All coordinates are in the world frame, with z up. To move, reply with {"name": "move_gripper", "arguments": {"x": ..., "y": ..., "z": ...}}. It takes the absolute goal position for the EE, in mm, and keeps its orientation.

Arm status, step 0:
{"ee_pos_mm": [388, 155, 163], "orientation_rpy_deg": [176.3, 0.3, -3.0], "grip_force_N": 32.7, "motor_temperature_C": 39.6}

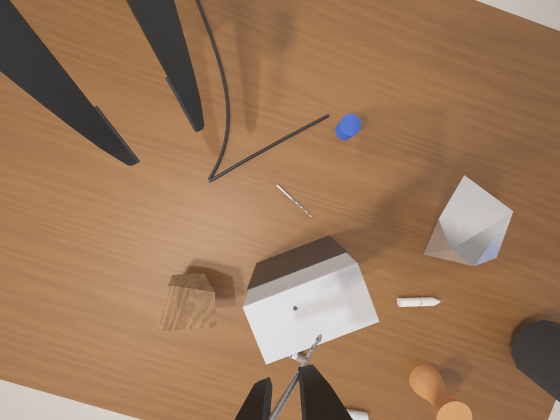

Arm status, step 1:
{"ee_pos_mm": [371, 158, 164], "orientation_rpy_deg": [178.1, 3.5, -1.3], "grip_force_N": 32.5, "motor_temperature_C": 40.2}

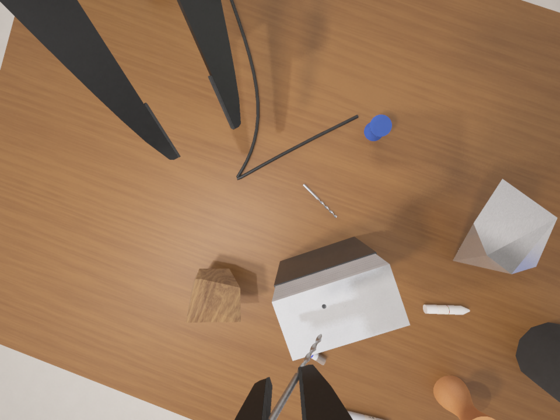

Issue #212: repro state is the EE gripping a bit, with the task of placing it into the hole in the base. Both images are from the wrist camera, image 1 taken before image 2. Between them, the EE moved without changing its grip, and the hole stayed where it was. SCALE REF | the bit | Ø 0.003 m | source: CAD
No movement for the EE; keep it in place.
{"name": "move_gripper", "arguments": {"x": 371, "y": 158, "z": 164}}
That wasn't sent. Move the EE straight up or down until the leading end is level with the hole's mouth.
{"name": "move_gripper", "arguments": {"x": 371, "y": 158, "z": 130}}
